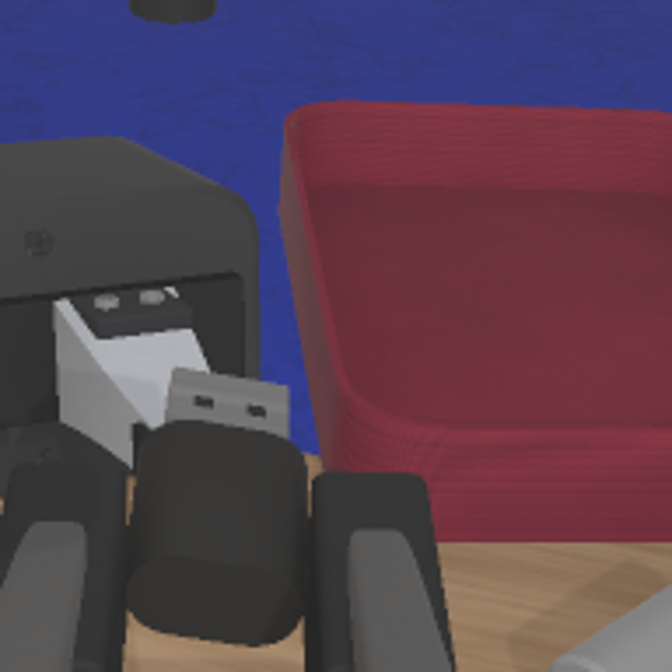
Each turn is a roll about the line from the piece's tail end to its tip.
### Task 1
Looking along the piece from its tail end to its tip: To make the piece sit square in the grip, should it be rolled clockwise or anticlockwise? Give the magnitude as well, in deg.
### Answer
Anticlockwise, 9 deg

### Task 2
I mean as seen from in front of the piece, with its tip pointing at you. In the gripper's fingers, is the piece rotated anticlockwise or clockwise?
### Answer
Anticlockwise

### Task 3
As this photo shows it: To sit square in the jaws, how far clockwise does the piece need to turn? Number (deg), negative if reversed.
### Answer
-9

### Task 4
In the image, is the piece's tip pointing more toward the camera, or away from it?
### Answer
Away
